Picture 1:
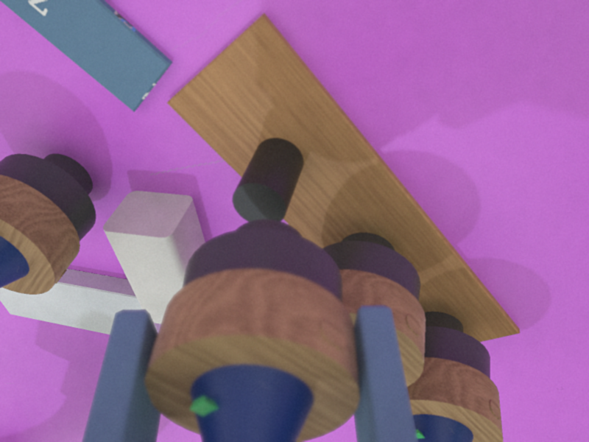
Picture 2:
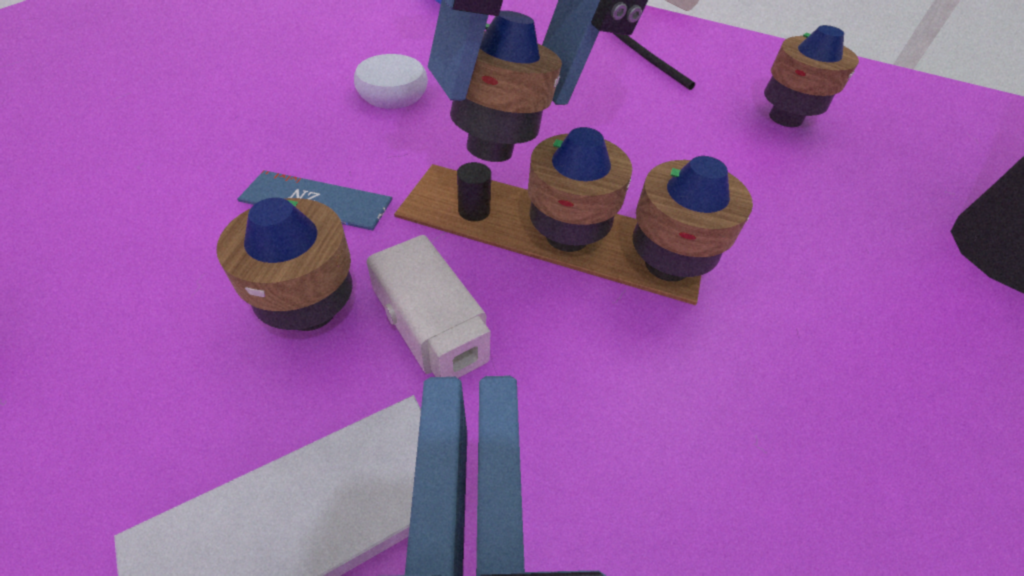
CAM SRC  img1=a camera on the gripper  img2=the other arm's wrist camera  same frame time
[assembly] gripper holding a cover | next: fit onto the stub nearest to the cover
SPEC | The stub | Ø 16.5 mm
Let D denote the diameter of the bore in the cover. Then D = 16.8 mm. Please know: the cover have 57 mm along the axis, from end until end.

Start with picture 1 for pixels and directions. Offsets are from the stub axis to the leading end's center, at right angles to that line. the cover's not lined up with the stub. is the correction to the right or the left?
to the left
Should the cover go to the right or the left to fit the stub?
It should go to the left.
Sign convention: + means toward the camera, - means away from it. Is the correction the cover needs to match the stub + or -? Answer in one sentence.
The correction is +.
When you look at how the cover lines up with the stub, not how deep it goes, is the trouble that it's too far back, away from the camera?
Yes
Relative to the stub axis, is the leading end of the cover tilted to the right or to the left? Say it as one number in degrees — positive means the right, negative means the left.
-10
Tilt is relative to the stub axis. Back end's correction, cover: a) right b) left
b
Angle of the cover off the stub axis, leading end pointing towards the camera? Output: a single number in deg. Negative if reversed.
-6
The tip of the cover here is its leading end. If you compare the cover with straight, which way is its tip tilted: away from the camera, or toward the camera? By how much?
Away from the camera, 6 degrees
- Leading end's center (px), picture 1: (267, 247)
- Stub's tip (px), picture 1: (259, 205)
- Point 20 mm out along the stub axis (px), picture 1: (237, 254)
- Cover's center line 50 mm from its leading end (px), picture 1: (249, 425)
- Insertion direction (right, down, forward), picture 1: [0.24, -0.67, 0.70]
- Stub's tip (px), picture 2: (474, 172)
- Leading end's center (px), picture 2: (489, 150)
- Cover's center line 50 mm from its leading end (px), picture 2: (512, 36)
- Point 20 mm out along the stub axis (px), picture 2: (474, 136)
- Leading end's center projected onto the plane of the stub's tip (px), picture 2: (488, 173)
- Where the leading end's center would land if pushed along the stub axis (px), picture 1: (279, 217)
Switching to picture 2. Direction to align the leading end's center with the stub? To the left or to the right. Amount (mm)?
Left, 7.0 mm
